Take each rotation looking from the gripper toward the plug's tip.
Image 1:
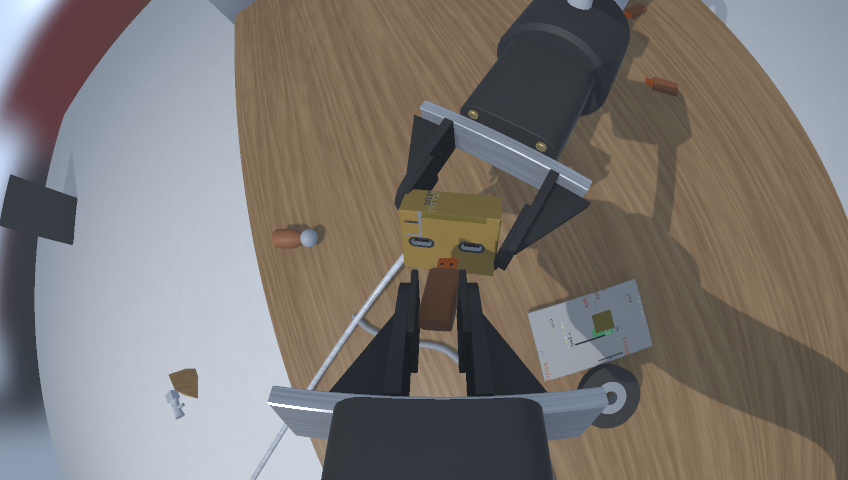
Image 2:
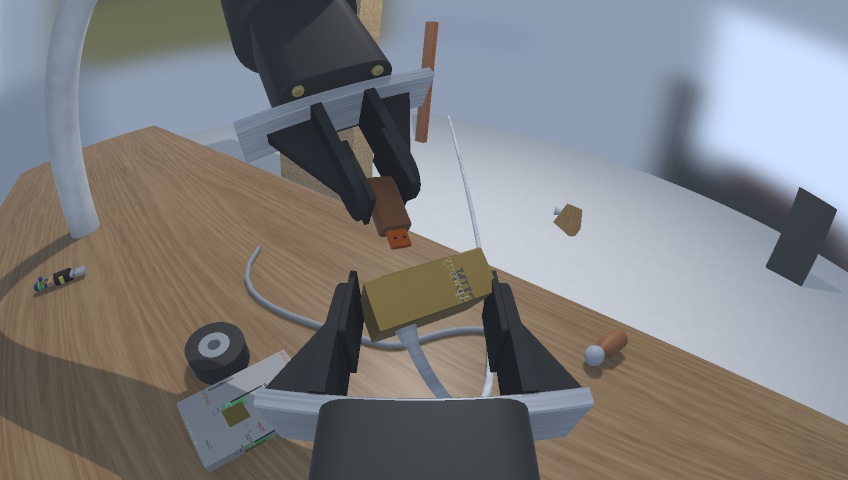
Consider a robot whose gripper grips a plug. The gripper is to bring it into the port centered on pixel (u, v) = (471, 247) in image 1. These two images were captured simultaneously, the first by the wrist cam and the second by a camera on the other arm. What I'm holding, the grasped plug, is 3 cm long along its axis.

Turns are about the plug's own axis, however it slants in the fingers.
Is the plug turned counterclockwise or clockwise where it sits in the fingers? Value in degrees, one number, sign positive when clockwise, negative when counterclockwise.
-12
